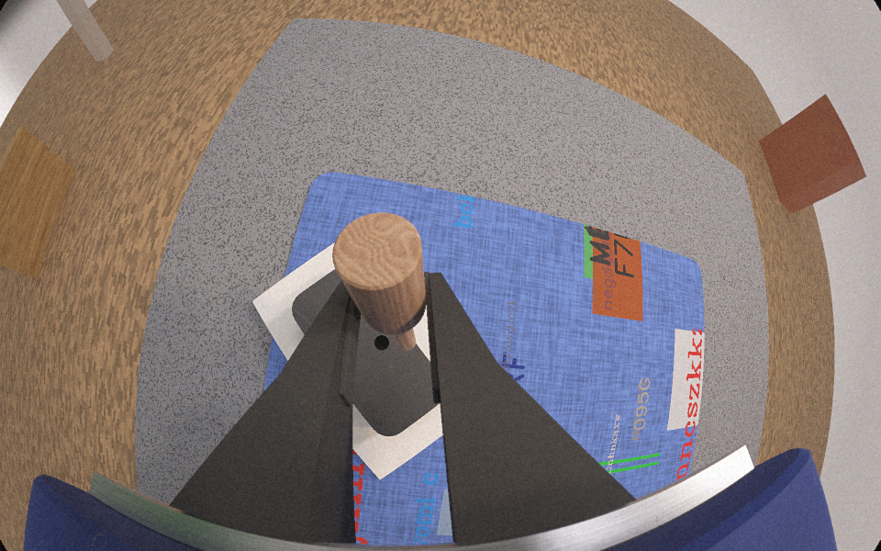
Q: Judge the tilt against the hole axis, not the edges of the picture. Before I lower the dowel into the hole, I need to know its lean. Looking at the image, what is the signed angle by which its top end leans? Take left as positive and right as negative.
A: 8°

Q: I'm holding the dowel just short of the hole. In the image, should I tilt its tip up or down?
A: Up

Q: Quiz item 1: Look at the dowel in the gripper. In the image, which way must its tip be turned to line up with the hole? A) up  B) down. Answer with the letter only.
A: A

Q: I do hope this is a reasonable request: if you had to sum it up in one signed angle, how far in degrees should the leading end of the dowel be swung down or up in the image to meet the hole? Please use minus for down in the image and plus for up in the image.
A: +14°

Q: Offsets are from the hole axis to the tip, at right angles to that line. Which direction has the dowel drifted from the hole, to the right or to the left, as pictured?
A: It has drifted to the right.

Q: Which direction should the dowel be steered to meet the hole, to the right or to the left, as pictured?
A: It should be steered to the left.
